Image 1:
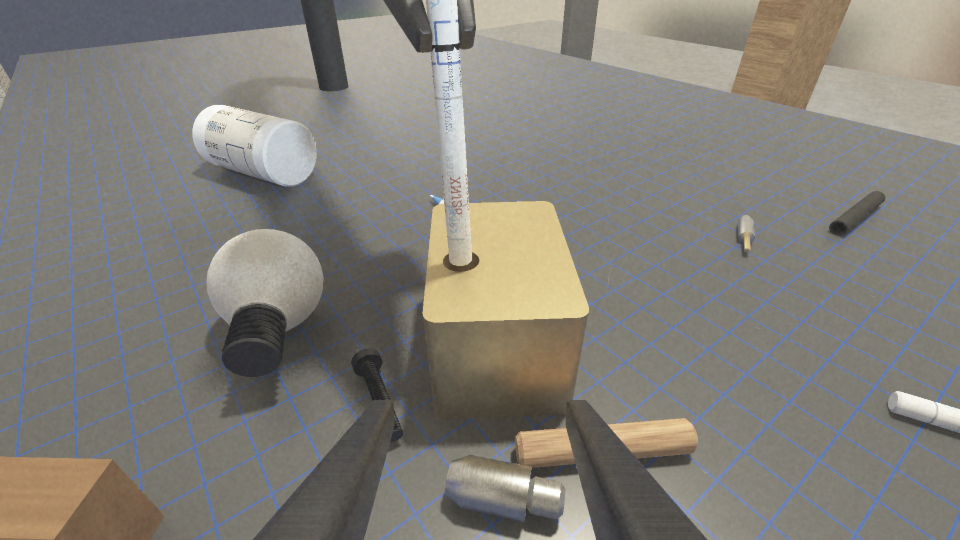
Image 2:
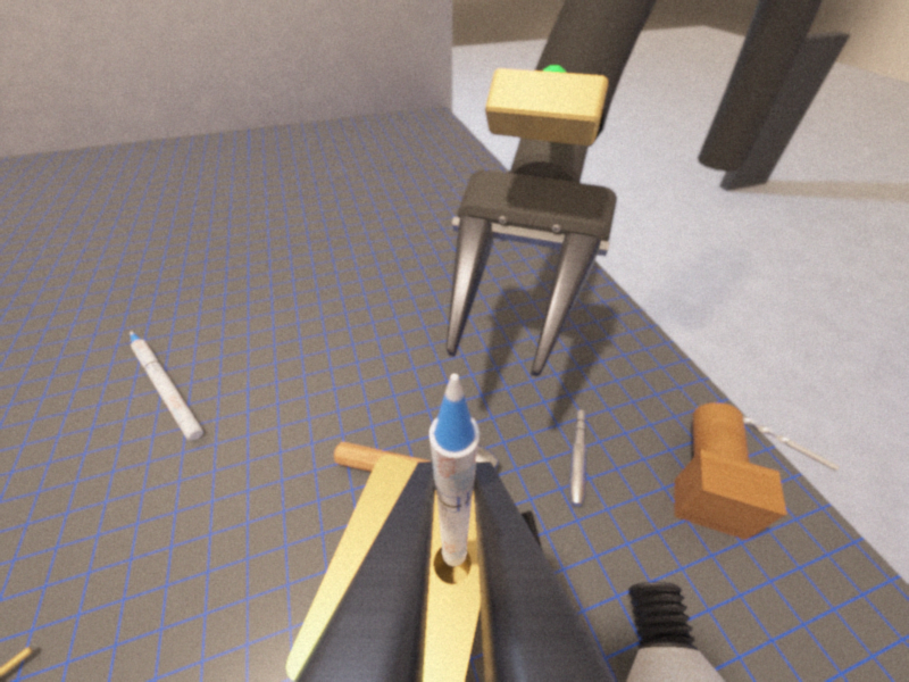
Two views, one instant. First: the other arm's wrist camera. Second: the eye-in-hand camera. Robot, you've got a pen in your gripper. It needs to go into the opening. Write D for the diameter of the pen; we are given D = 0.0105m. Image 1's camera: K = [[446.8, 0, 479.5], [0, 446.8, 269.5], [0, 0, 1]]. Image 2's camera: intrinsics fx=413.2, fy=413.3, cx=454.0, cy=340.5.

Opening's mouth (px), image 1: (461, 260)
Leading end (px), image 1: (460, 261)
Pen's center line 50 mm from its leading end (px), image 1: (452, 154)
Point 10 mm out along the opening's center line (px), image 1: (460, 242)
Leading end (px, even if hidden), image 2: (454, 553)
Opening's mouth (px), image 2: (452, 563)
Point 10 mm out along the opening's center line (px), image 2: (452, 556)
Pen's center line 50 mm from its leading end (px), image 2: (454, 524)
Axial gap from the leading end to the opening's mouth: 0.21 cm
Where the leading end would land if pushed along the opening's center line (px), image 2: (454, 554)
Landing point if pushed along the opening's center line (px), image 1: (461, 265)

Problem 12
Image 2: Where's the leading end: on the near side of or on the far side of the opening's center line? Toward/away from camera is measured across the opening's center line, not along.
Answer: Far side

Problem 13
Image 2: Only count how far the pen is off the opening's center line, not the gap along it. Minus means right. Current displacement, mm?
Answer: -1.1 mm

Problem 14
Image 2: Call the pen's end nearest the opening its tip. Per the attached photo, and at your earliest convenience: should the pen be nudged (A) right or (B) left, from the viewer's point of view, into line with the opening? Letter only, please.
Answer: B

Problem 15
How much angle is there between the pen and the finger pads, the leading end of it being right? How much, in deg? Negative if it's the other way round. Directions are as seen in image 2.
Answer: 0

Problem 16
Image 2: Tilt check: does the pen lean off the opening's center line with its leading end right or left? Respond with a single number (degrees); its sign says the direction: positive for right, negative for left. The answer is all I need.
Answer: 0

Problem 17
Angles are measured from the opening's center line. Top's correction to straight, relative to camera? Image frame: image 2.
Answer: 5° away from the camera.

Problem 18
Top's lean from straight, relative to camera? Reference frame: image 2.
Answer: 5° toward the camera.

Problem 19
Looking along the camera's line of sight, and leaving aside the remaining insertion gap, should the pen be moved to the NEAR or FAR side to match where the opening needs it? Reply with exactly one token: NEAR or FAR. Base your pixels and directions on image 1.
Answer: FAR

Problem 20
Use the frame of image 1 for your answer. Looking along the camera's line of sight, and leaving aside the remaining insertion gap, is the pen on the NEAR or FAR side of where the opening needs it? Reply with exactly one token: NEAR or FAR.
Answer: NEAR

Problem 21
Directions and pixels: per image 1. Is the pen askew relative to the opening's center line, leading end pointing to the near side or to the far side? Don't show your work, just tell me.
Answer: Near side
